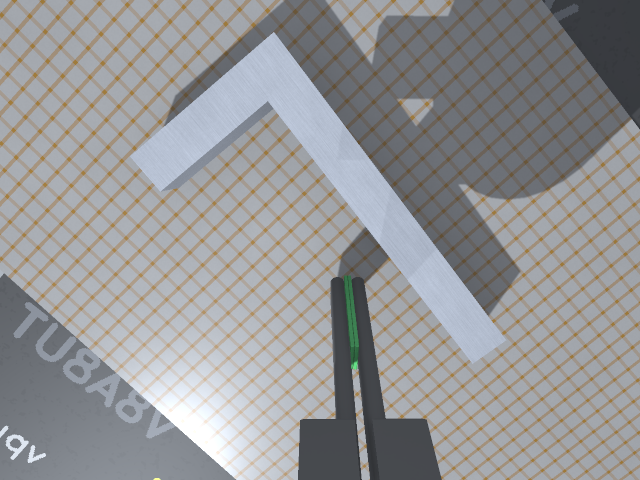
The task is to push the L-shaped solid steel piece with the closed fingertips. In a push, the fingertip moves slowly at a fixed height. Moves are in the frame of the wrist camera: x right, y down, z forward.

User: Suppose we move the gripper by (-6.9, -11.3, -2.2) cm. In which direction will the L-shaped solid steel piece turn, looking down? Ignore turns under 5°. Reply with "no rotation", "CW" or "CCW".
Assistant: CW
